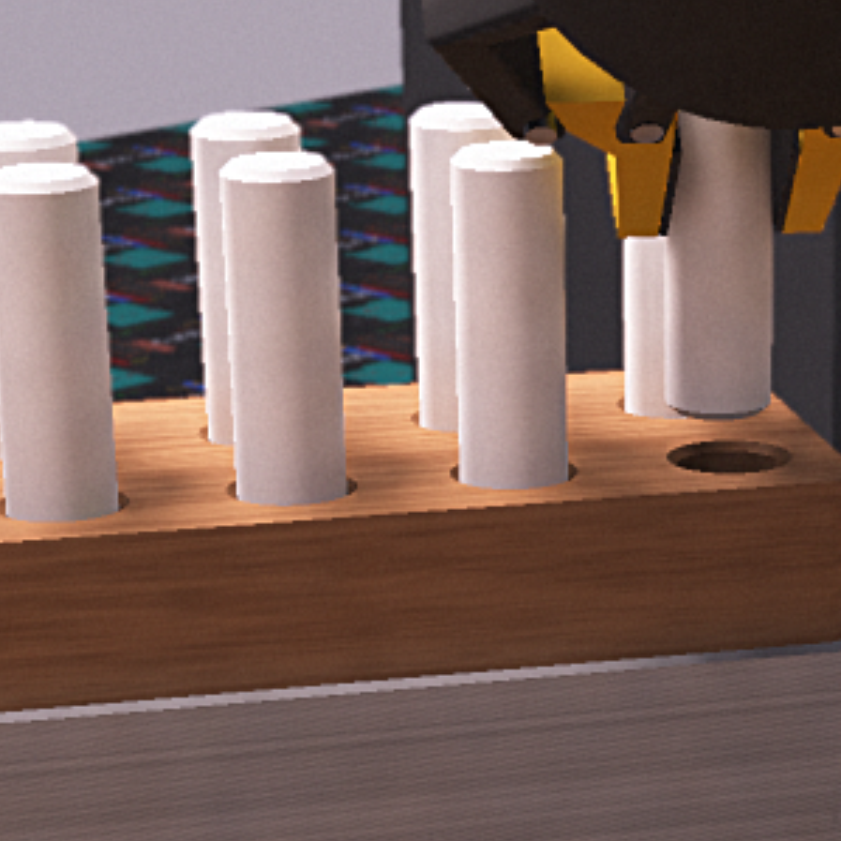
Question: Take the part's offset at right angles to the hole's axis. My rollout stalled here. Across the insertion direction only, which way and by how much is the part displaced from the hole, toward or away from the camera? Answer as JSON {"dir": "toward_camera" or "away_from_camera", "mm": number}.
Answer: {"dir": "away_from_camera", "mm": 5.1}
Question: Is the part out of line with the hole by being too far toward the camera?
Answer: No
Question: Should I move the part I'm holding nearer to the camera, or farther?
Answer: I should move it nearer.
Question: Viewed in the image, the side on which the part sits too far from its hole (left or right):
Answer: Left
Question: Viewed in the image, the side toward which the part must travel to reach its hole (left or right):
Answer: Right
